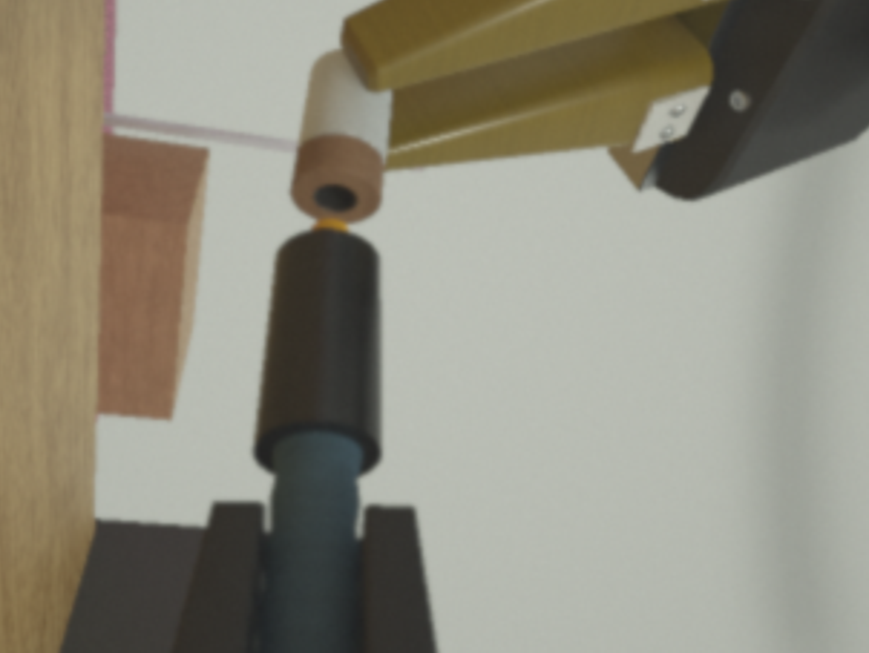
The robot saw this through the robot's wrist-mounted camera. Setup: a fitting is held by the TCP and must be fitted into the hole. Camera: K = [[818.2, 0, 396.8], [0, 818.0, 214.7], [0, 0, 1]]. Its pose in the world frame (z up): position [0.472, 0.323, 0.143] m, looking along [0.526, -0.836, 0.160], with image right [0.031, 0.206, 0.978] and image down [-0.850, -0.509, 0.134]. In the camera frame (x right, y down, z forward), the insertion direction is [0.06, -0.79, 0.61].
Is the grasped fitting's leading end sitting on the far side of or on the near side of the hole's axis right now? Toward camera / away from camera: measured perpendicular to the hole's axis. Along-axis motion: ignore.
Near side

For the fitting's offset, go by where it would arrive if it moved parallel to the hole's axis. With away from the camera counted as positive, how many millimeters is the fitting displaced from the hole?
-2.7 mm

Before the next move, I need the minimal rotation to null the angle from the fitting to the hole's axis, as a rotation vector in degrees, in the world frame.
[-1, -3, 8]

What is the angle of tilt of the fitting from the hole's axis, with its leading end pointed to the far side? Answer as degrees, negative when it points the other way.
8

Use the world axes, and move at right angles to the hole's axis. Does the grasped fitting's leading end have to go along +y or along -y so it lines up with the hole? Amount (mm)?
2.6 mm -y

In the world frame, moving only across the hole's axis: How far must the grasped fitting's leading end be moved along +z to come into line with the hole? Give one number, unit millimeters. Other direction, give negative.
0.4

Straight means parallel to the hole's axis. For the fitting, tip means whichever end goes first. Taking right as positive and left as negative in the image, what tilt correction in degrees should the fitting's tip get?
3°

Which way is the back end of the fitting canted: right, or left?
It's canted right.

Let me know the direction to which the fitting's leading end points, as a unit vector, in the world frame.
[0.97, -0.23, 0.00]

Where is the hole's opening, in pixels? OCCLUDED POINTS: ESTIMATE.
(335, 198)

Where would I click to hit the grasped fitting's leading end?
(329, 232)

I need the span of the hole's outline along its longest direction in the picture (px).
43

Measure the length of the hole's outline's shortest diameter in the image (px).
26

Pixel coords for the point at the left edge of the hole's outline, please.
(314, 195)

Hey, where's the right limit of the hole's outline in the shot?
(356, 201)

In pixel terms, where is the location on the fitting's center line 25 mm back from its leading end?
(323, 352)

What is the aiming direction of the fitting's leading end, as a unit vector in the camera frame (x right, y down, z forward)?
[-0.02, -0.71, 0.70]

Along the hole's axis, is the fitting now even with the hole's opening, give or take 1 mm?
No

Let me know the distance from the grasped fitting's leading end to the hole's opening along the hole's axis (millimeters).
9.7

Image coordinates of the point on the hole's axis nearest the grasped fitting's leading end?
(330, 241)

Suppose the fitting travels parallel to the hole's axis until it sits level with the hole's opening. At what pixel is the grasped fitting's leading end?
(335, 189)
